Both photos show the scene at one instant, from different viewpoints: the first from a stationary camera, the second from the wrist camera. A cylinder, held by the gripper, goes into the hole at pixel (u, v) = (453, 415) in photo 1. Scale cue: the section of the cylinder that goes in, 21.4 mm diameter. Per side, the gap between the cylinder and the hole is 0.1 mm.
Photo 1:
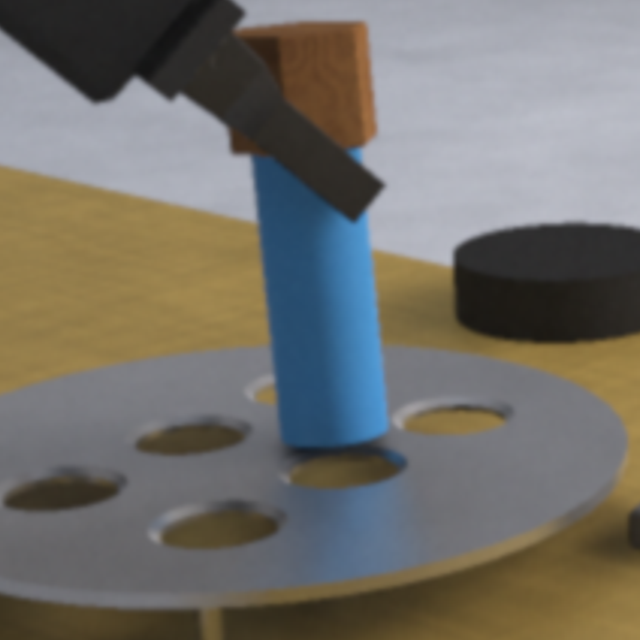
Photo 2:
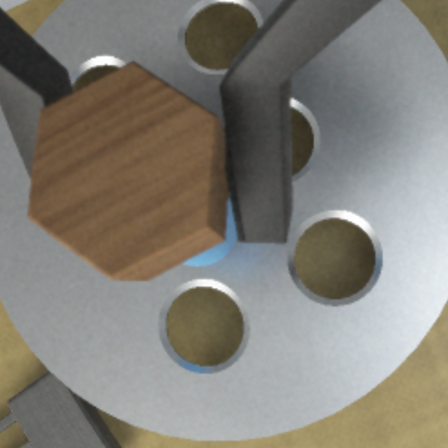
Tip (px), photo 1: (334, 432)
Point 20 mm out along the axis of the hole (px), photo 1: (449, 322)
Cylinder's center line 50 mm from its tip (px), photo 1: (309, 188)
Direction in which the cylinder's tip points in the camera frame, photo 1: [0.06, 0.98, 0.20]
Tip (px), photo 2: (198, 225)
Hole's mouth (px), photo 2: (203, 326)
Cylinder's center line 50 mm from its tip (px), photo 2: (162, 199)
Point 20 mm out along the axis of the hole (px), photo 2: (185, 333)
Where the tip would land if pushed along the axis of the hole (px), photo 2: (199, 226)
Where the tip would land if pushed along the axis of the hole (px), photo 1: (334, 440)

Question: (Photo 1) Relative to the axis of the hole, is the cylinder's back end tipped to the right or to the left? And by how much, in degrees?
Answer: Left, 2 degrees

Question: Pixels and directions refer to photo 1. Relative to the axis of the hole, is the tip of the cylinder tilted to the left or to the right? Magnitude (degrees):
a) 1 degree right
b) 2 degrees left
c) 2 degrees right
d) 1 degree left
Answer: c

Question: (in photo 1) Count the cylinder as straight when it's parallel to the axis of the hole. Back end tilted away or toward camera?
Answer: away

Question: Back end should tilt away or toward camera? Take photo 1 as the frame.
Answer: toward

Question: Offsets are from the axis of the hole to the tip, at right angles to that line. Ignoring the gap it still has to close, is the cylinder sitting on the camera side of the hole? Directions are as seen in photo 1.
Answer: Yes

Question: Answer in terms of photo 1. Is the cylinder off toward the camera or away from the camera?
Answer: toward the camera

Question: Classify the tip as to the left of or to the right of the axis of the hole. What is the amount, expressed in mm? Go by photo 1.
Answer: Left, 24.1 mm

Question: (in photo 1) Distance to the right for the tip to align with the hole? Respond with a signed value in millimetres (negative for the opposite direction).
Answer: +24.1
